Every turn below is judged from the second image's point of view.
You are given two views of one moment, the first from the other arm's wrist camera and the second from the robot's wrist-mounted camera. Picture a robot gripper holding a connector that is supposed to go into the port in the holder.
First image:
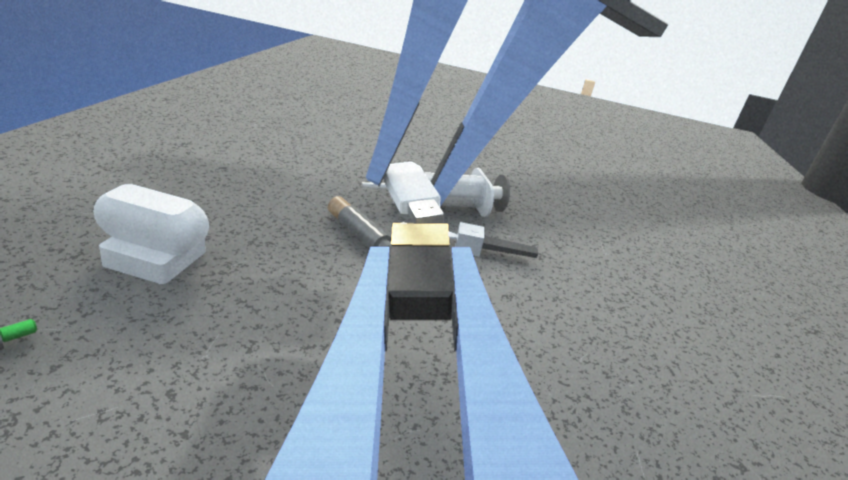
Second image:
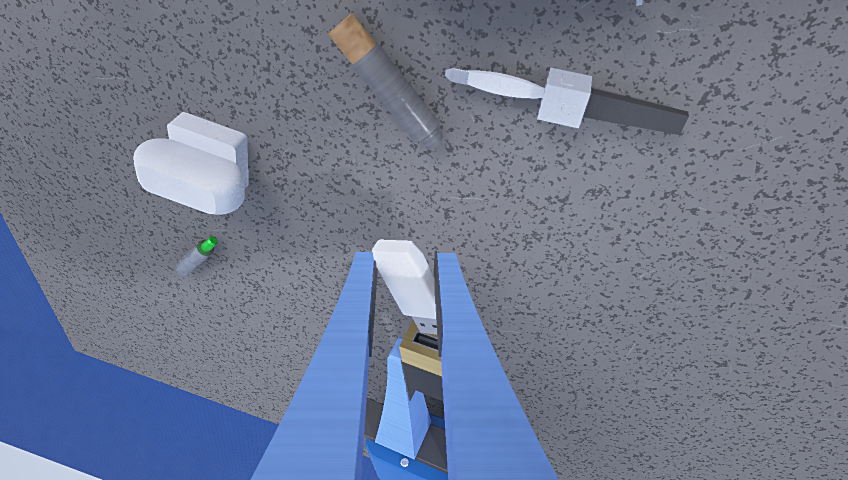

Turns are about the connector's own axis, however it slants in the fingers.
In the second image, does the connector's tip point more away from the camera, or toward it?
away
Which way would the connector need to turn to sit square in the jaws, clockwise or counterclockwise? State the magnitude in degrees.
counterclockwise, 26°
